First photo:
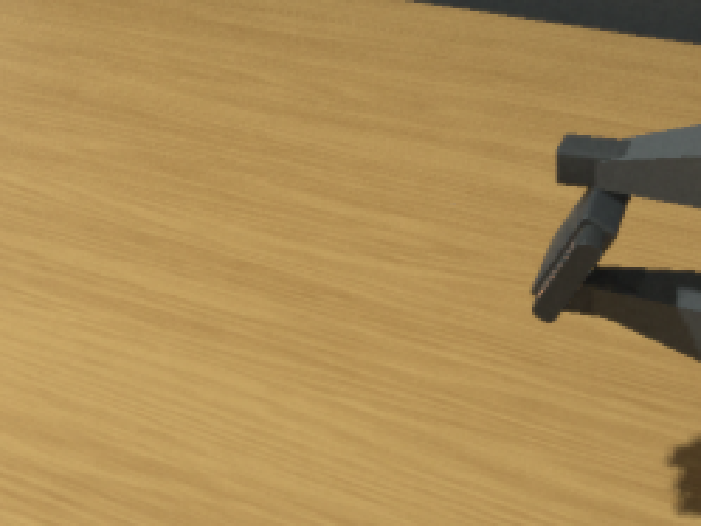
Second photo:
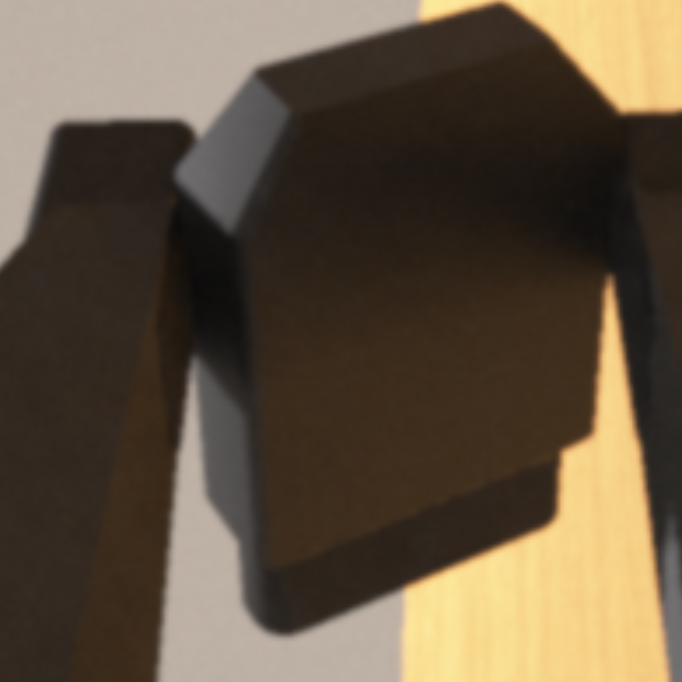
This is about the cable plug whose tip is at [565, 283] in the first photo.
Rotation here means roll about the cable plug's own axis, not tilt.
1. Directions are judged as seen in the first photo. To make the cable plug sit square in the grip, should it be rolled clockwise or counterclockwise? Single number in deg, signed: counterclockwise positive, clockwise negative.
+30
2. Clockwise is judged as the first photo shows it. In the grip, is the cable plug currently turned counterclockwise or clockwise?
clockwise
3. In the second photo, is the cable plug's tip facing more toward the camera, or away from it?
away
